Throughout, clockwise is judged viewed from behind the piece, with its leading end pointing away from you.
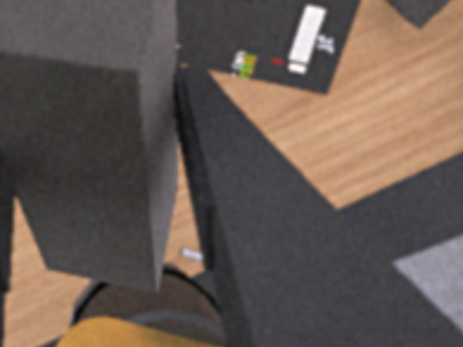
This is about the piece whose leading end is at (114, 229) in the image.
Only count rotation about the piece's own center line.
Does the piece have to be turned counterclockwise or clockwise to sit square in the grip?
Counterclockwise
